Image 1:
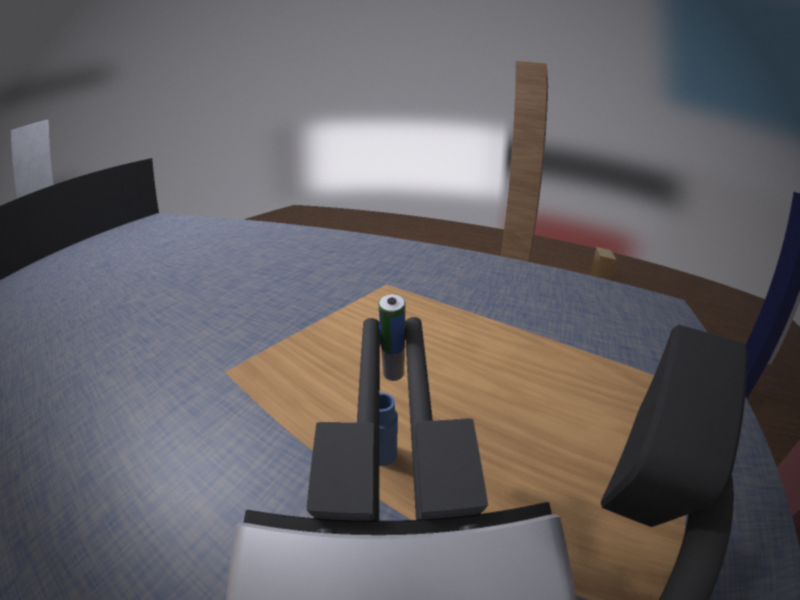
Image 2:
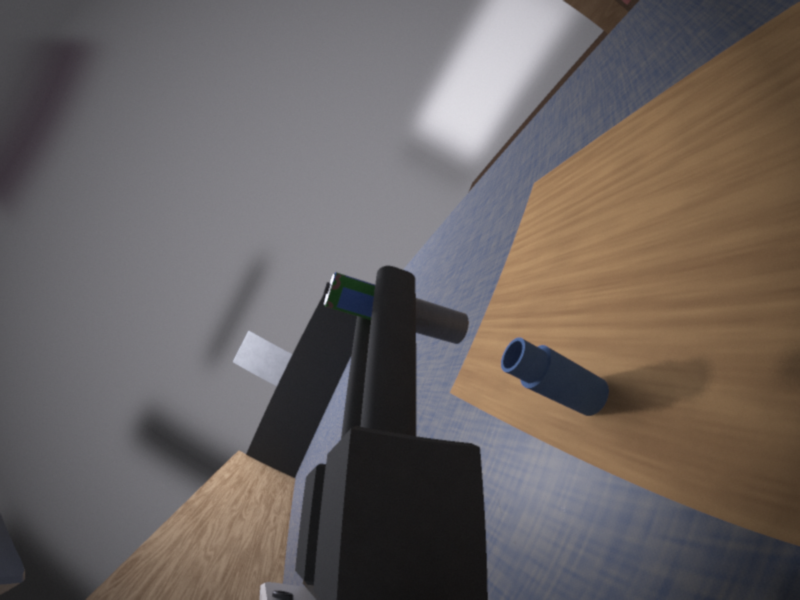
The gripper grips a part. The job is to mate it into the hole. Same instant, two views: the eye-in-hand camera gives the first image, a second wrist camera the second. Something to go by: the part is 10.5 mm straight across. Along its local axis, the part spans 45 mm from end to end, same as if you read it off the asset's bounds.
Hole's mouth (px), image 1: (381, 401)
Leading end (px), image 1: (393, 372)
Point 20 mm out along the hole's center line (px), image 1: (381, 374)
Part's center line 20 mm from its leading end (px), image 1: (392, 344)
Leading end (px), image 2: (460, 328)
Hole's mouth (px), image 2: (512, 354)
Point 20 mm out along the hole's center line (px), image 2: (470, 332)
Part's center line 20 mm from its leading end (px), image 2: (405, 312)
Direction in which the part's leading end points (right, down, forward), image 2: [0.92, 0.29, 0.27]
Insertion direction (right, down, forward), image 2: [0.88, 0.45, 0.13]
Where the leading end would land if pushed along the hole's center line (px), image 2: (523, 361)
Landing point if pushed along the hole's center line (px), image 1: (393, 411)
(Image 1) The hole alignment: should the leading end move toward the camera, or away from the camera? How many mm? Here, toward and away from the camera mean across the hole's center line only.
Away, 7.4 mm
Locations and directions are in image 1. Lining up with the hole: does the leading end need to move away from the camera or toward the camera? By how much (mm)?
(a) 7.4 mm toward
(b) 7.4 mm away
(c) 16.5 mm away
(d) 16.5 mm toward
b
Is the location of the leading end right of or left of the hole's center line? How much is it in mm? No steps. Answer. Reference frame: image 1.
Right, 6.2 mm
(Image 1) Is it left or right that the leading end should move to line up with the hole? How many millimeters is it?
Left, 6.2 mm
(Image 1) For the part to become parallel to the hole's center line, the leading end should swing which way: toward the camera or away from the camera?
Toward
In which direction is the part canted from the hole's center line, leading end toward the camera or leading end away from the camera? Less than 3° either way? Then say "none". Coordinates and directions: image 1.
Away
